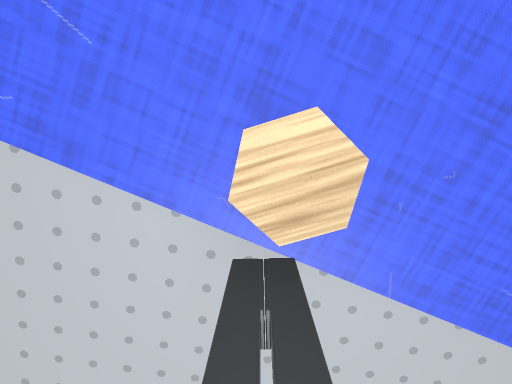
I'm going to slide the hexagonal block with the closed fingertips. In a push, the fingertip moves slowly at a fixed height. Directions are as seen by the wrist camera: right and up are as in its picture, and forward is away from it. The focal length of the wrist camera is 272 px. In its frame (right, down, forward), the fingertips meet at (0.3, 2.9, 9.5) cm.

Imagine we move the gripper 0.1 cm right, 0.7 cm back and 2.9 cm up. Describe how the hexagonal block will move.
It slides, and turns clockwise by about 15° (seen from above).

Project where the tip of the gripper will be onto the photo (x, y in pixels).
(266, 192)

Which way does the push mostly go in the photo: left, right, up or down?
up

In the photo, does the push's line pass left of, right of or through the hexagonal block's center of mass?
Left of it

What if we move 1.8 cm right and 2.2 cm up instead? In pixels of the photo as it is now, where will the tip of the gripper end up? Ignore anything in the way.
(316, 212)

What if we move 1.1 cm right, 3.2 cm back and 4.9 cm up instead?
(316, 105)

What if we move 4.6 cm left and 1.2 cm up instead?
(131, 241)

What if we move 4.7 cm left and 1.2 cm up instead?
(128, 240)

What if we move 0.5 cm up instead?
(263, 261)

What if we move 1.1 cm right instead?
(296, 275)
